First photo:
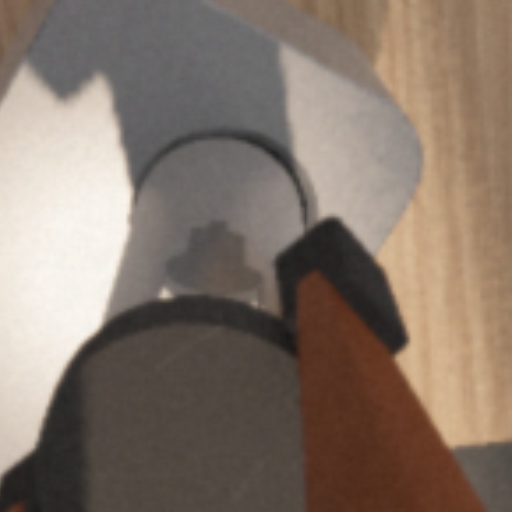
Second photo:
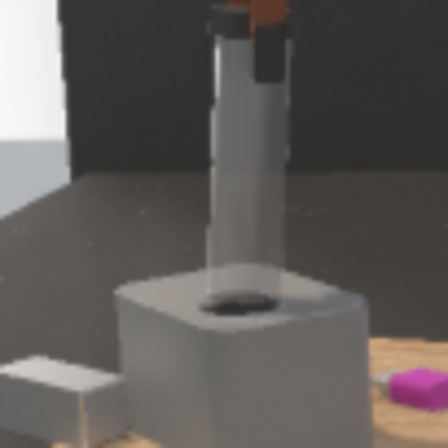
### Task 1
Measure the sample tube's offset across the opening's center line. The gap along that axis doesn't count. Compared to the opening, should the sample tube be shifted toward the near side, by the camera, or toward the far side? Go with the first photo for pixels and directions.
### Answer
Toward the far side, 1.2 mm.
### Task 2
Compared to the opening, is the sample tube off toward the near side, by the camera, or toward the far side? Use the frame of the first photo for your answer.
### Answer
Toward the near side, 1.2 mm.
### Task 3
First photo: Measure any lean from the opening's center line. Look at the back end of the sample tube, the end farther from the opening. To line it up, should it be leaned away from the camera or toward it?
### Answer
Away
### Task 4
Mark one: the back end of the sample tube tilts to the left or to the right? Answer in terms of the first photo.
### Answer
left
